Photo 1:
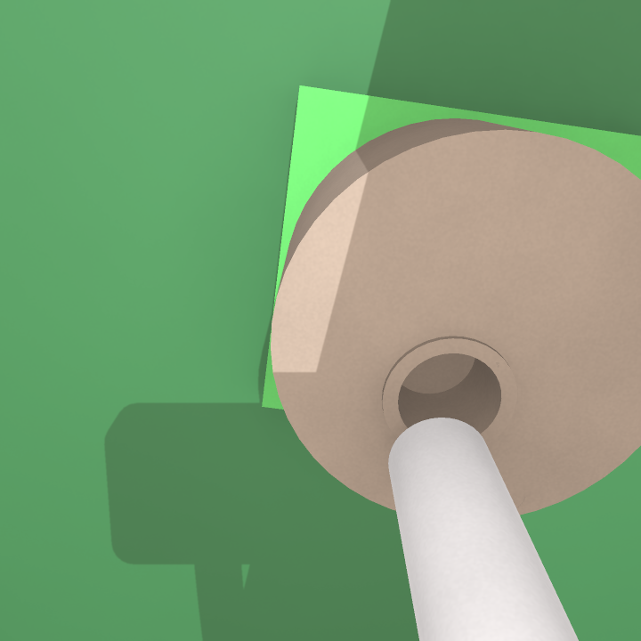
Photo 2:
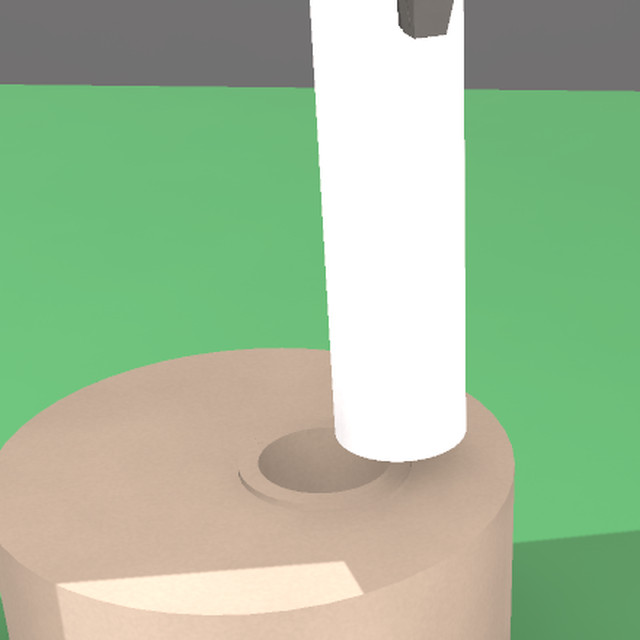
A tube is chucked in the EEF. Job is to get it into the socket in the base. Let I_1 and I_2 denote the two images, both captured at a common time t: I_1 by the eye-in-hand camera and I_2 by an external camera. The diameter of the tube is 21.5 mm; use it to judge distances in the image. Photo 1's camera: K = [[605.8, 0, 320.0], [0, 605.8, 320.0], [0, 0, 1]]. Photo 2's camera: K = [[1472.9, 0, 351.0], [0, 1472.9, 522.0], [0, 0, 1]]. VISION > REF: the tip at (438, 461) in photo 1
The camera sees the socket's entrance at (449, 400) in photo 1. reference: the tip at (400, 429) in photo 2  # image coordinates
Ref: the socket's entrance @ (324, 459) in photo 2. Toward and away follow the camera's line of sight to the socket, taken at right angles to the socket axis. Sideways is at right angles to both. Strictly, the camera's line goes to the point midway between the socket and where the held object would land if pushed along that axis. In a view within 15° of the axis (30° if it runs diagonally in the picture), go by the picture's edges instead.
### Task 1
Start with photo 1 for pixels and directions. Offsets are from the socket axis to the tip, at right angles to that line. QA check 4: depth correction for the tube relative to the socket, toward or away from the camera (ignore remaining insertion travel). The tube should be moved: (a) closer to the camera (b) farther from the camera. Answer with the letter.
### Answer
a
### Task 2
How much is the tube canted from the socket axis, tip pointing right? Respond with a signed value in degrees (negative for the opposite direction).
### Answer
-1
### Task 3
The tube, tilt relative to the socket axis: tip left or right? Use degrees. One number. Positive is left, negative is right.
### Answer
1
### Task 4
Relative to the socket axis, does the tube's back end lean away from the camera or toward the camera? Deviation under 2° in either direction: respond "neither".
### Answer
neither
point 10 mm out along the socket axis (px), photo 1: (459, 424)
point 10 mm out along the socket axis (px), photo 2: (321, 405)
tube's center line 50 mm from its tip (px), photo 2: (390, 128)
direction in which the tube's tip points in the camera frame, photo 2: [0.05, 0.85, 0.53]
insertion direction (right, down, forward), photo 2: [0.04, 0.85, 0.53]
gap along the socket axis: 4.1 mm
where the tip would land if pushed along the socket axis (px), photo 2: (401, 451)
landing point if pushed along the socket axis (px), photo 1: (435, 451)
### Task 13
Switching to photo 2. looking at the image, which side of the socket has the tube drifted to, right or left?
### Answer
right
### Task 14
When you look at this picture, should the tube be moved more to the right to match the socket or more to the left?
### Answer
left
